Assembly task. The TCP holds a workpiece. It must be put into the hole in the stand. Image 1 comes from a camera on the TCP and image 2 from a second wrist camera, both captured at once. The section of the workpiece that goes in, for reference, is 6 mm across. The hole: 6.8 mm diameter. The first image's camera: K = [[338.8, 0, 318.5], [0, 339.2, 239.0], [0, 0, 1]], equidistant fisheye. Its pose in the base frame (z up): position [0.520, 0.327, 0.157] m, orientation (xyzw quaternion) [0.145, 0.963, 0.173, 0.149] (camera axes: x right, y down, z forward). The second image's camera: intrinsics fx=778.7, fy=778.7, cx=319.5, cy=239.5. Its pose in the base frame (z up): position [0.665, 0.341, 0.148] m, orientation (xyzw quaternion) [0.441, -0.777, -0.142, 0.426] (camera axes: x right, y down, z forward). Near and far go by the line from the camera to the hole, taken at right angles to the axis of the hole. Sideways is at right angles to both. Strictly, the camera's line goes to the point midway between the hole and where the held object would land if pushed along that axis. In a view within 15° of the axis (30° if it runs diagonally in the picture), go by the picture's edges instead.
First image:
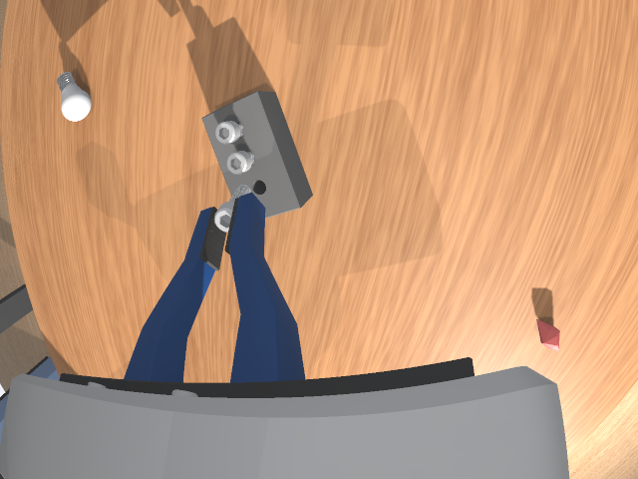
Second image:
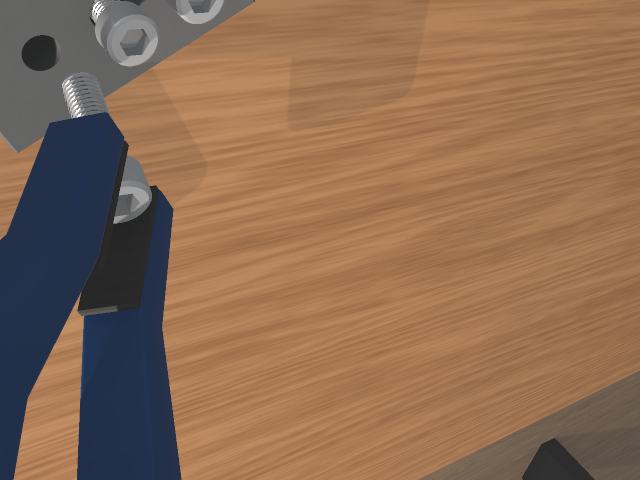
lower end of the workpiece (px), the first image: (244, 191)
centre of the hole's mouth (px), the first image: (259, 187)
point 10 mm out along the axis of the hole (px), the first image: (249, 193)
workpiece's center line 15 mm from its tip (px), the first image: (234, 207)
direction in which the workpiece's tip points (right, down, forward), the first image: [0.04, -0.52, 0.86]
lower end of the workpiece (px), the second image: (79, 85)
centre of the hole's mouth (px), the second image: (41, 53)
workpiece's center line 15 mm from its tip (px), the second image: (102, 150)
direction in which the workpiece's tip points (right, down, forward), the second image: [-0.39, -0.77, 0.50]
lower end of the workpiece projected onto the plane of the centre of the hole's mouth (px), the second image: (51, 46)
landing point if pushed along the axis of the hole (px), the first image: (257, 183)

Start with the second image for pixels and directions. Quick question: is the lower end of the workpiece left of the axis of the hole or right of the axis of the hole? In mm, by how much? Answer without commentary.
2.1 mm right

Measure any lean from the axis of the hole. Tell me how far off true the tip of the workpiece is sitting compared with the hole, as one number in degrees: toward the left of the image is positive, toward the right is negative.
-12°

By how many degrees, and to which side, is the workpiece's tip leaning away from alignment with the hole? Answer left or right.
12 degrees, right

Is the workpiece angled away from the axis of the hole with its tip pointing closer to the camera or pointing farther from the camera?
closer

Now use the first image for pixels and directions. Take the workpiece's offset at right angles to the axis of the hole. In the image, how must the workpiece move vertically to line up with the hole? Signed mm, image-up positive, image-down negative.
-2.0 mm

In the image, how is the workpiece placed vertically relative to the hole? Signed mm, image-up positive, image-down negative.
+2.0 mm
